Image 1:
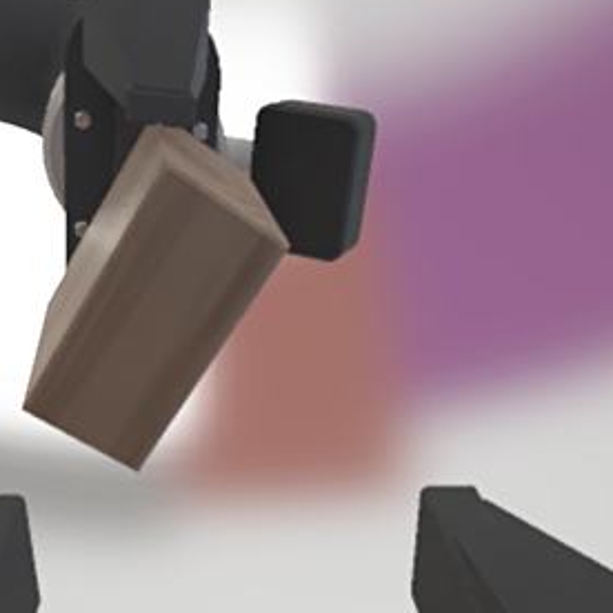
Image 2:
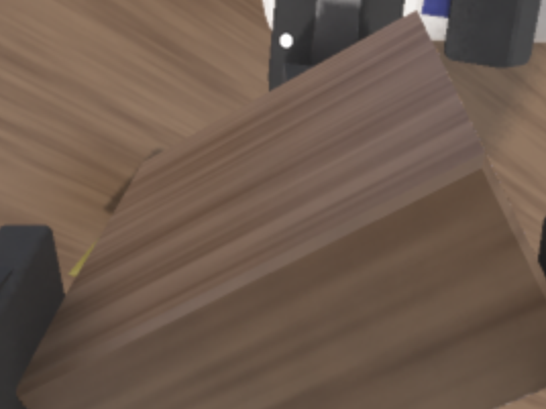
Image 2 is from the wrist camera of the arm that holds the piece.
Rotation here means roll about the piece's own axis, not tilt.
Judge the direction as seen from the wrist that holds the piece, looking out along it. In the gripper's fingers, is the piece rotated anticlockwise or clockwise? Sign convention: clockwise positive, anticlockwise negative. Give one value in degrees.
-28
